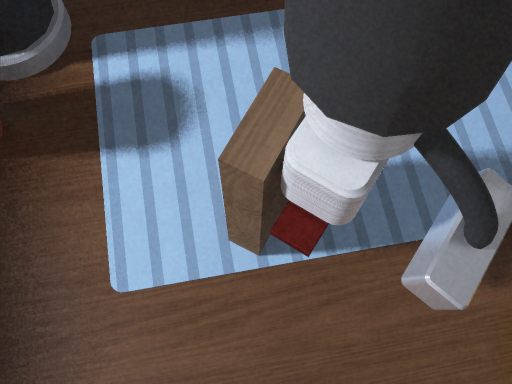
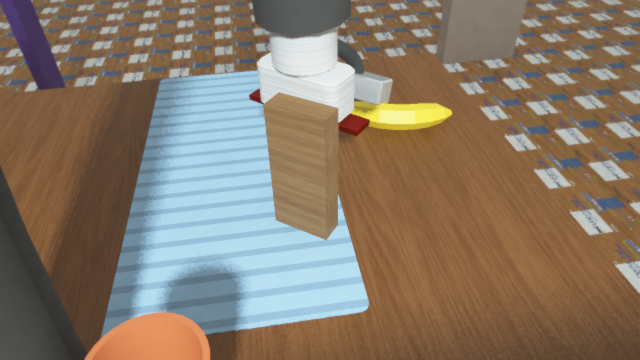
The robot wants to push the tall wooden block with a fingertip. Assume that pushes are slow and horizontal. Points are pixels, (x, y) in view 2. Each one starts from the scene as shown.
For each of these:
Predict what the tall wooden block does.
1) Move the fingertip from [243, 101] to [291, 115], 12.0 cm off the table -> It starts to tip over.
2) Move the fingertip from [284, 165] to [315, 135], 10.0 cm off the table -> It starts to tip over.
